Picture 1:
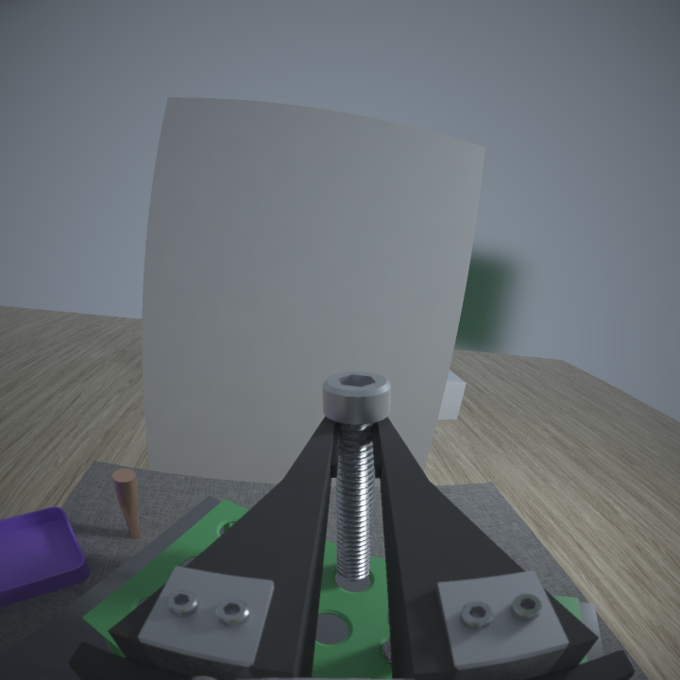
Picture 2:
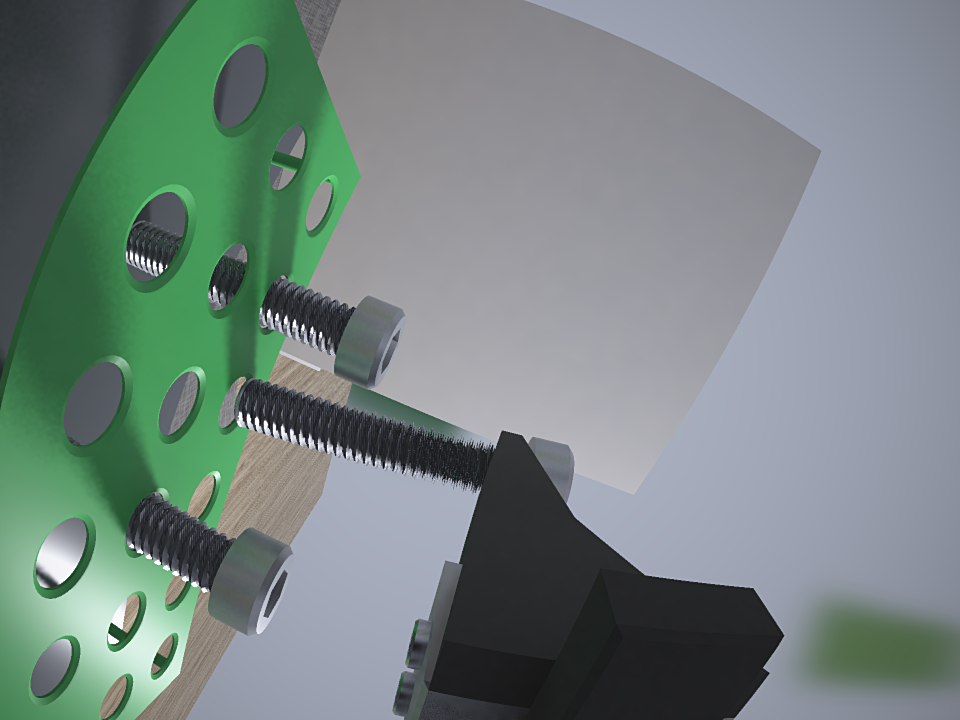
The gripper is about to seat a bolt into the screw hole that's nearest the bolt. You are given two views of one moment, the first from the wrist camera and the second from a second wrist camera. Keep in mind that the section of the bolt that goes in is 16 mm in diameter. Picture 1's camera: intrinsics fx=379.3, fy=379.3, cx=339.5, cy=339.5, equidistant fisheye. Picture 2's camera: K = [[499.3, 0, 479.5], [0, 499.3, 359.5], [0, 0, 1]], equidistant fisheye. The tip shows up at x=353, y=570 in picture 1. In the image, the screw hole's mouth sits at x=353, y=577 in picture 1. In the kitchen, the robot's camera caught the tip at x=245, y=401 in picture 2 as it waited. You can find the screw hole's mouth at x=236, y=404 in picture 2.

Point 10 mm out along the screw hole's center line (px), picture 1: x=356, y=564
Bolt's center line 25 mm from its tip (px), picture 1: x=354, y=534
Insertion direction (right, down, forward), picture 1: [-0.14, 0.96, 0.24]
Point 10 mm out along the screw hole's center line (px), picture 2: x=264, y=417
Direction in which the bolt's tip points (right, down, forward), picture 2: [-0.97, -0.25, -0.01]
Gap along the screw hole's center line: 1.2 mm
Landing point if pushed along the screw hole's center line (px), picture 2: x=242, y=399
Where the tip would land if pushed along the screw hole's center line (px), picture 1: x=352, y=572
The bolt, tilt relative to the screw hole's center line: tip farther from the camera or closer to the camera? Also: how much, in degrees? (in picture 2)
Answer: 3 deg farther
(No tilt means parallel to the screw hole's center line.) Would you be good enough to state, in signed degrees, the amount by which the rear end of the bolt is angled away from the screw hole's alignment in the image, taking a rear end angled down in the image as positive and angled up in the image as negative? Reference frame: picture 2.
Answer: -8°
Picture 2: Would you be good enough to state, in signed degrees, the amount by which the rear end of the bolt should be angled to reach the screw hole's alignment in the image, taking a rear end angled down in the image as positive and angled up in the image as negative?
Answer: +8°
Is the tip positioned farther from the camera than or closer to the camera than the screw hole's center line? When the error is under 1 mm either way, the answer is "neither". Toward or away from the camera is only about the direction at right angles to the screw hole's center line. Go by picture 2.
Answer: Farther
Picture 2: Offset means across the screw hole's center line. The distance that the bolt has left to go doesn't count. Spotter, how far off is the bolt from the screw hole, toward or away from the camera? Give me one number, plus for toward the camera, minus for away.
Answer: -3.1 mm
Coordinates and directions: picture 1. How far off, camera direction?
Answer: 3.5 mm too far from the camera.
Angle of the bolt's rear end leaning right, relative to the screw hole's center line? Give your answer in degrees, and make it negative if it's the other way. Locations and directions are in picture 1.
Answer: -8
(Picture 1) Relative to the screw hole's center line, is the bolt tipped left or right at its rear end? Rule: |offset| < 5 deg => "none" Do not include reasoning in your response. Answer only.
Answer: Left
